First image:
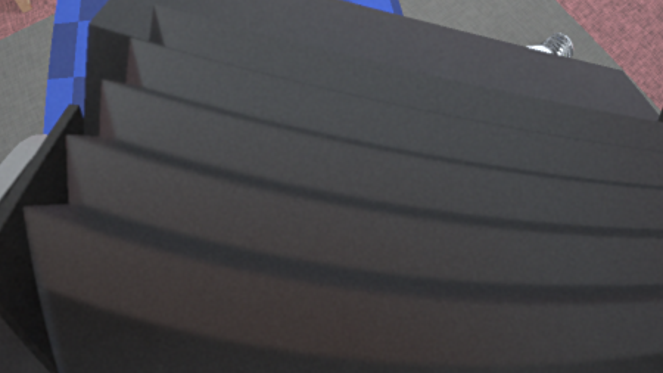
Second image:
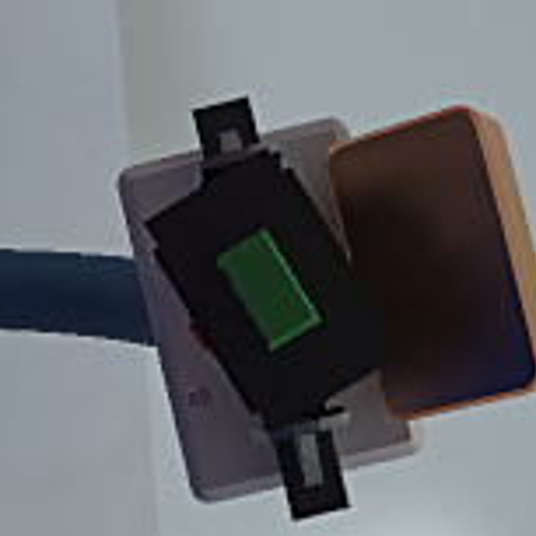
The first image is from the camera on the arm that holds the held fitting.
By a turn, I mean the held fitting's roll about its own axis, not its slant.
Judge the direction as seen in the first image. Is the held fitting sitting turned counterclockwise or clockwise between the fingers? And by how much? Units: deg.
17° clockwise

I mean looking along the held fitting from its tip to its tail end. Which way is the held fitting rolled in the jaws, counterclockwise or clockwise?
Counterclockwise
